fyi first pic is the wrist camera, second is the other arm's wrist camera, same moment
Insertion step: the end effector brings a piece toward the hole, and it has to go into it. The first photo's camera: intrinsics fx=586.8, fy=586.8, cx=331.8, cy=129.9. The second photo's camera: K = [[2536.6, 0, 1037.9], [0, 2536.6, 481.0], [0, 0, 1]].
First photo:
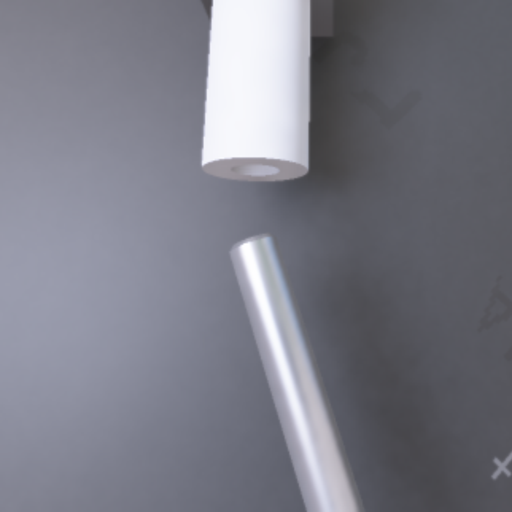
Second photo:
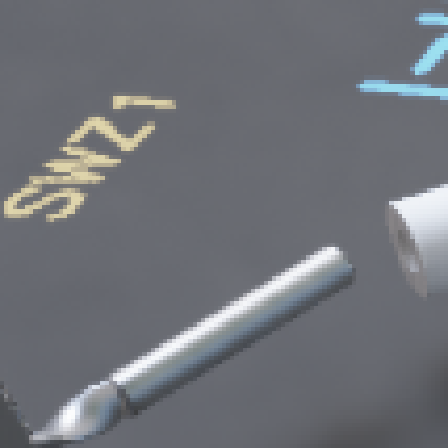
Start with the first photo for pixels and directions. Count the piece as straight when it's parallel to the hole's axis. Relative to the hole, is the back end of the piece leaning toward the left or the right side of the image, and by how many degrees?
Toward the right side, 19 degrees
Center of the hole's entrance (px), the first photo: (255, 170)
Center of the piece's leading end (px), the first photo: (251, 240)
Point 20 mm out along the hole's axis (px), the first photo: (247, 367)
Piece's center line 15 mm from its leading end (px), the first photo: (297, 388)
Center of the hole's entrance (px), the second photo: (407, 251)
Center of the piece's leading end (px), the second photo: (341, 263)
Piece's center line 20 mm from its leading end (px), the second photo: (199, 349)
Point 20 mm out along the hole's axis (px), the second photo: (239, 307)
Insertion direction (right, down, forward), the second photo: [0.84, -0.35, 0.40]
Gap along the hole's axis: 7.7 mm
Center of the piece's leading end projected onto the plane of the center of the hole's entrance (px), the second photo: (405, 242)
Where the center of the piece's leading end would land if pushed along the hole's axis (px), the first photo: (254, 167)
